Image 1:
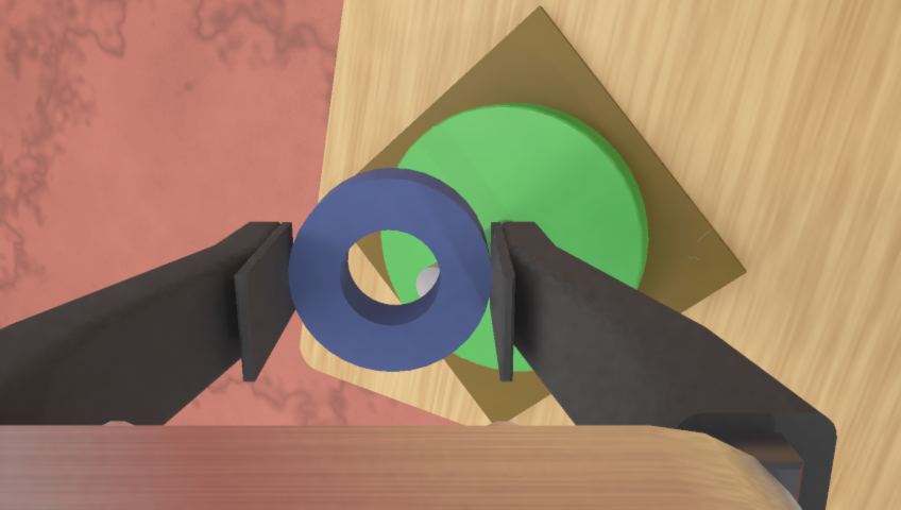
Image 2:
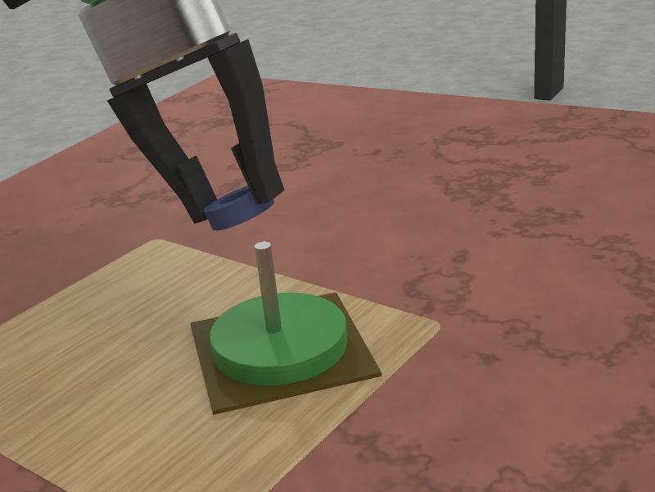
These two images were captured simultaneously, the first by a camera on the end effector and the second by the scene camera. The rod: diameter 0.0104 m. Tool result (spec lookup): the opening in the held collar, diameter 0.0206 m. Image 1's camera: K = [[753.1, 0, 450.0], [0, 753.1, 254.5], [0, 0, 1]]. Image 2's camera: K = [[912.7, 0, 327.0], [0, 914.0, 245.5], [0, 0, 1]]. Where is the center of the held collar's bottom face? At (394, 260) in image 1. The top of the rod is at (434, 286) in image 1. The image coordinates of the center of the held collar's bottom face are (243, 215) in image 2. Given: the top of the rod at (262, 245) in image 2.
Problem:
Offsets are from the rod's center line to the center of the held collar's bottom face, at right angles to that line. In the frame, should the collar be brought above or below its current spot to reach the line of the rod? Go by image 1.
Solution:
Below
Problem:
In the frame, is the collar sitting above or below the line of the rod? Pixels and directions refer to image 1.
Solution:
Above
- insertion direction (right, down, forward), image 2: [0.09, 0.89, 0.46]
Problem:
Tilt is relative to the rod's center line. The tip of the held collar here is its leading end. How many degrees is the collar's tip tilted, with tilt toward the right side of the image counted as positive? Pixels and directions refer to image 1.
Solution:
-21°
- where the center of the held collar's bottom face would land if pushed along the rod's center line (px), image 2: (249, 255)
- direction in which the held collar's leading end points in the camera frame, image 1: [0.00, -0.28, 0.96]
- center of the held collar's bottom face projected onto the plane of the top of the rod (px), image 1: (441, 234)
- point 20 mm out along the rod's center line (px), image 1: (402, 310)
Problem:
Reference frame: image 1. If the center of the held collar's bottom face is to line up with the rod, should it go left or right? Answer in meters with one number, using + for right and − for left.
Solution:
-0.0019
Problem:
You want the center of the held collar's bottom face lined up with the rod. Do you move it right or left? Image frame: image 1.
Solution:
left
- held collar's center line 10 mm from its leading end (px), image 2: (236, 200)
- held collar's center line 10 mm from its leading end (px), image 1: (391, 274)
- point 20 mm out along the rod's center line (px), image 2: (258, 217)
